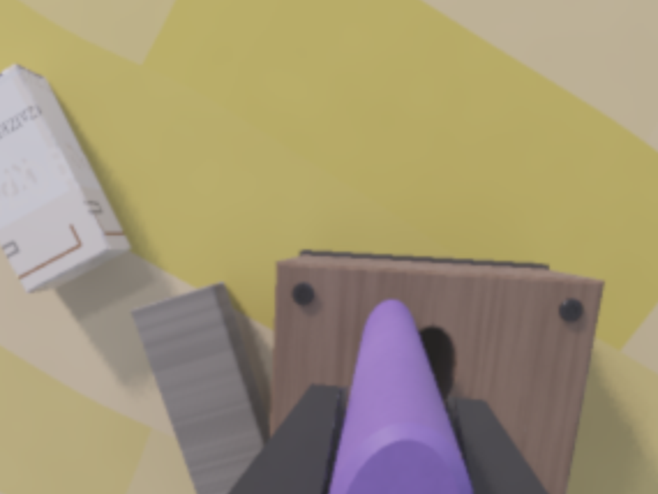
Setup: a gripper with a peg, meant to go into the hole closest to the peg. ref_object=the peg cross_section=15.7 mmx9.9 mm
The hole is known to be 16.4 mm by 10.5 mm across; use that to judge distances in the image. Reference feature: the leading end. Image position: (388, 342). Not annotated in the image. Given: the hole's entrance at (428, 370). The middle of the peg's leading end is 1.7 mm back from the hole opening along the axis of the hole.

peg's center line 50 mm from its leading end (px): (390, 394)
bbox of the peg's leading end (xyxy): [366, 304, 410, 378]
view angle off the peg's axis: 7.4°
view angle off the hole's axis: 10.1°
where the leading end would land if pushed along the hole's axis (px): (388, 341)

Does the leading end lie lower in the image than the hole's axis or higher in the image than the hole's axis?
higher

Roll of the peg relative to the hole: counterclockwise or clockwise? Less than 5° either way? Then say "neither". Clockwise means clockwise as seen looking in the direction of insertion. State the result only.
neither

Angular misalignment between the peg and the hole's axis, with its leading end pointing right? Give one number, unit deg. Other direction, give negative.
0.3

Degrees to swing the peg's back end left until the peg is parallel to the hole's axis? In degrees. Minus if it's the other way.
-0.3
